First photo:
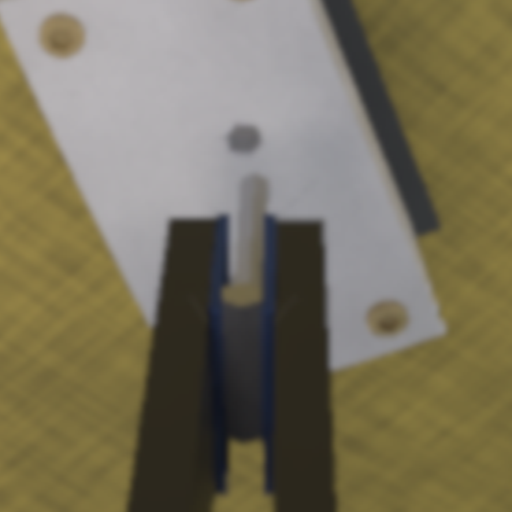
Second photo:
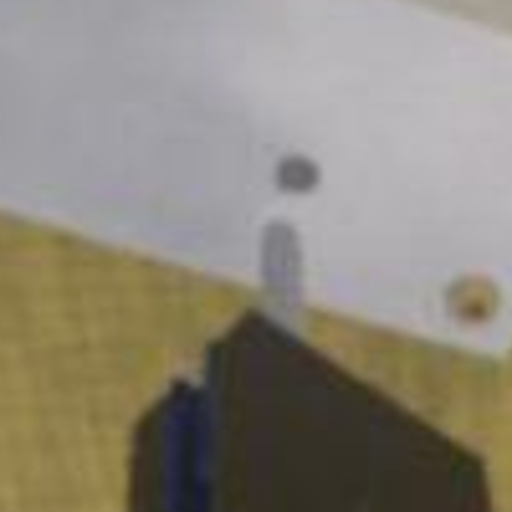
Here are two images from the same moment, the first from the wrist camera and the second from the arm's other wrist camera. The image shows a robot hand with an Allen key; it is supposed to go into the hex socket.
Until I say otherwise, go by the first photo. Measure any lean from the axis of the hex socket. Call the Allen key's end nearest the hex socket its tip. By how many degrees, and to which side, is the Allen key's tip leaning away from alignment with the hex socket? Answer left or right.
5 degrees, right
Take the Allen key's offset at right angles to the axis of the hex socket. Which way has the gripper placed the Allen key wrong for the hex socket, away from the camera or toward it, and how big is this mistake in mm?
Away from the camera, 0.9 mm.
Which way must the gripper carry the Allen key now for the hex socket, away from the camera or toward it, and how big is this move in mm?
Toward the camera, 0.9 mm.
